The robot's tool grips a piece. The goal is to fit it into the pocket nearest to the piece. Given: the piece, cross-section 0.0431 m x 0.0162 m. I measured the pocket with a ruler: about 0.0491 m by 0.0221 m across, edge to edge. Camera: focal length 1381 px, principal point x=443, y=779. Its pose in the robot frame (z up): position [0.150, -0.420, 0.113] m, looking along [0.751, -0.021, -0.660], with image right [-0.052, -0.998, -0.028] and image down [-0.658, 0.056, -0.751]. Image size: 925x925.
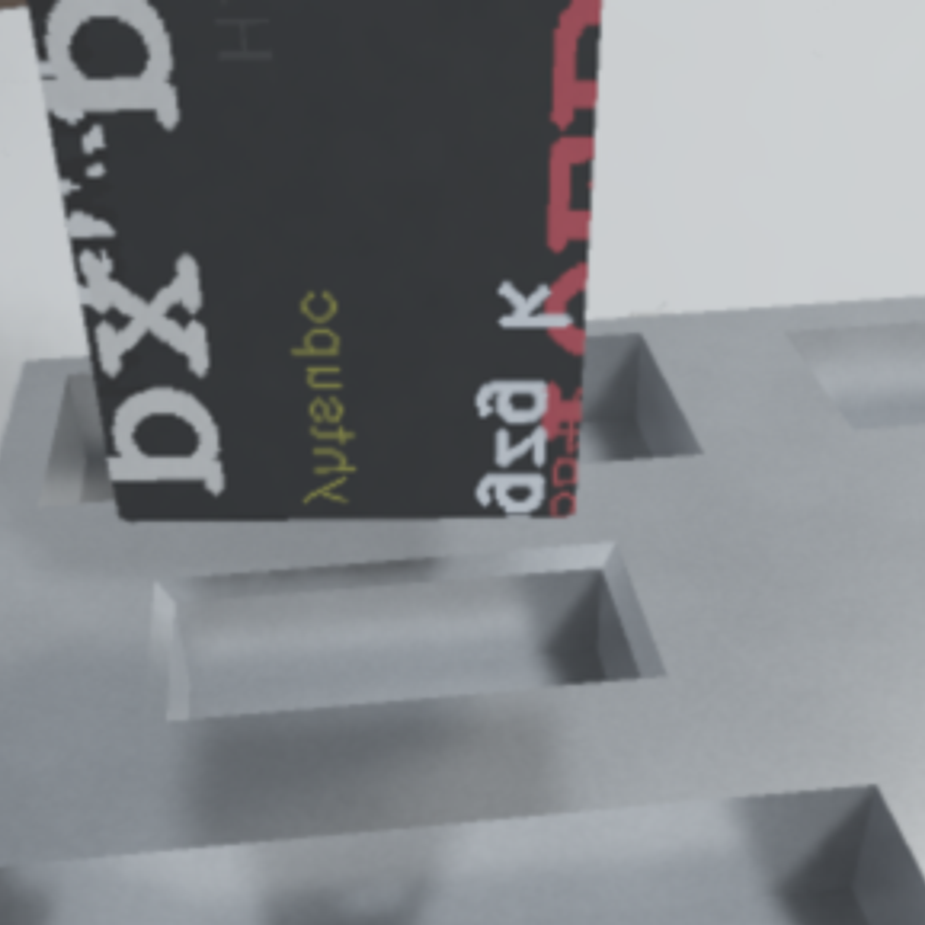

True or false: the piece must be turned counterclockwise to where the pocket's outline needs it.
True
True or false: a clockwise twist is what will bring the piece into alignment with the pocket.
False
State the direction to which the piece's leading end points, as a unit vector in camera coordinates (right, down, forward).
[0.01, 0.78, 0.63]
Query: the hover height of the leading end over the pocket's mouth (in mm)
17 mm
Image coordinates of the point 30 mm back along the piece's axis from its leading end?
x=332, y=165
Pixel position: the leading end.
x=351, y=485
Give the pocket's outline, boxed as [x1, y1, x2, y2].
[163, 552, 644, 709]
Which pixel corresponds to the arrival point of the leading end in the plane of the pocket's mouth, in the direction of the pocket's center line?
x=363, y=627
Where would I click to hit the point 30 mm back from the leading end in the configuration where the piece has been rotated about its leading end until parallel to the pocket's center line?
x=326, y=170
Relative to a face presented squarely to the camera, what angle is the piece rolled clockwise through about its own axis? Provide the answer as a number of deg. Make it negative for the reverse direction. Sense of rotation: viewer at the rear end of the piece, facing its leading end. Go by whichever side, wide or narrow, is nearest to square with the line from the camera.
+5
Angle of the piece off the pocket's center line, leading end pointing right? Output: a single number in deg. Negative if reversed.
-1
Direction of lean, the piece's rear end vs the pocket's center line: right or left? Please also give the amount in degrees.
right, 1°
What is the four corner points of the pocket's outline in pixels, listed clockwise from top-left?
x=171, y=588, x=602, y=552, x=644, y=666, x=163, y=709
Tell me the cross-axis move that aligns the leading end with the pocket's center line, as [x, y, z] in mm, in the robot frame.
[0.0, -3.7, 0.0]
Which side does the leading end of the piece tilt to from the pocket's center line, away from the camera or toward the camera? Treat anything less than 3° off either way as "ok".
ok
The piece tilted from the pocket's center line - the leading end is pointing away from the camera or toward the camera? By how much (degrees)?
toward, 2°
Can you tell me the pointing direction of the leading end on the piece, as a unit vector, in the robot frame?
[-0.04, 0.02, -1.00]
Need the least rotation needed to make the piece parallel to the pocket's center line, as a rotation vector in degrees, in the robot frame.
[-1, -2, 0]
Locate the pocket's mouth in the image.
x=397, y=625
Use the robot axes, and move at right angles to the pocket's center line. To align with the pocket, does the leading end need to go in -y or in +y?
-y
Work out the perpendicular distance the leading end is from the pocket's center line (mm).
4 mm
